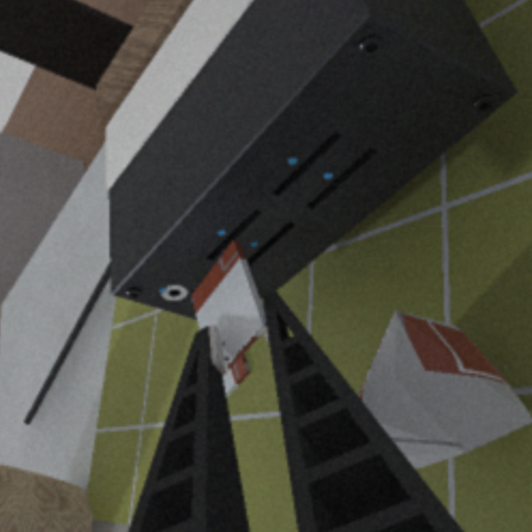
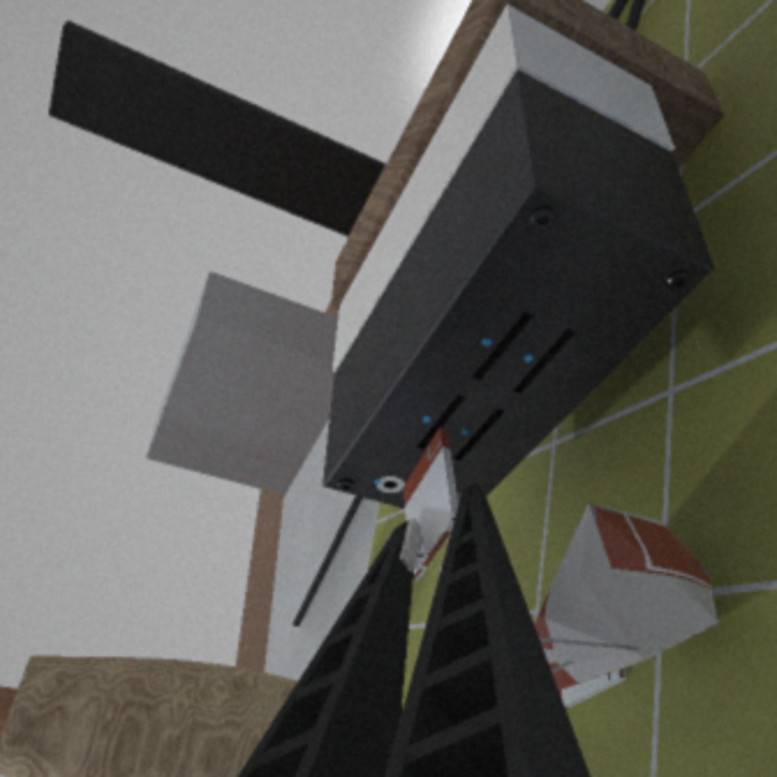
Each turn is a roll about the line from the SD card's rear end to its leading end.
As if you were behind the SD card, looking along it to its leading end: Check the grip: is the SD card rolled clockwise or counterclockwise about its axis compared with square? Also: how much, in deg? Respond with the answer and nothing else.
30 deg counterclockwise
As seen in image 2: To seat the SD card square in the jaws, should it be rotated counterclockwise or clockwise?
clockwise
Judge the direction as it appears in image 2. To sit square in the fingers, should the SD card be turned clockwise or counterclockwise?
clockwise
